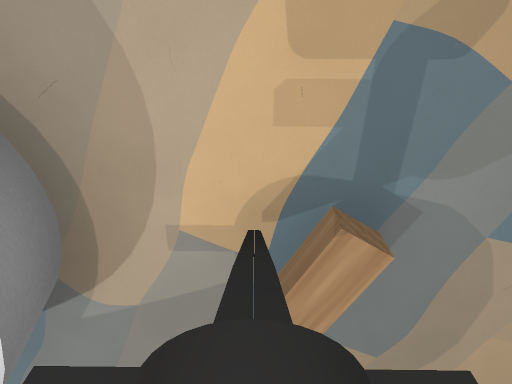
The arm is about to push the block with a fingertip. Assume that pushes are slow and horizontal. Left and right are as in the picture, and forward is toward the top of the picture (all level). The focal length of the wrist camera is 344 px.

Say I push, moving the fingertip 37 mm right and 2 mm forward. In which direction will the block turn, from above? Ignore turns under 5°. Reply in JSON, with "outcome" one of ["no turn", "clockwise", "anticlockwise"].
{"outcome": "clockwise"}

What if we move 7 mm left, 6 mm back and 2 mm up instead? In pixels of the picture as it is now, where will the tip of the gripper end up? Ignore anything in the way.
[239, 247]
